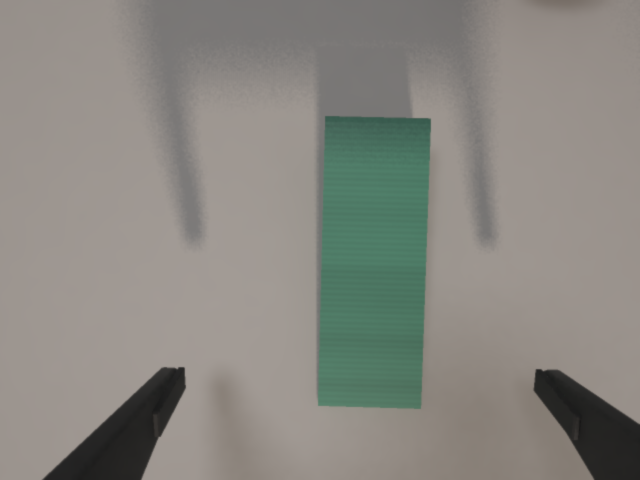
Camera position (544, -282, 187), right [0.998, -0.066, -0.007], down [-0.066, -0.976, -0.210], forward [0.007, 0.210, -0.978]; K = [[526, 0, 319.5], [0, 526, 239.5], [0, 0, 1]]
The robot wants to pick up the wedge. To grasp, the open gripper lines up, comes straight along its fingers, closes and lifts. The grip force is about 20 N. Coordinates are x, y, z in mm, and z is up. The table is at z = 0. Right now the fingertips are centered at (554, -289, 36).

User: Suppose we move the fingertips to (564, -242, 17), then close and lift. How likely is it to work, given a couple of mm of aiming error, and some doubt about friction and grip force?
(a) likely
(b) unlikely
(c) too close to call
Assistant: c

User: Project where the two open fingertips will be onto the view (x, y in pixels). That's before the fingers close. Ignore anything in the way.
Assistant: (229, 225) and (521, 226)
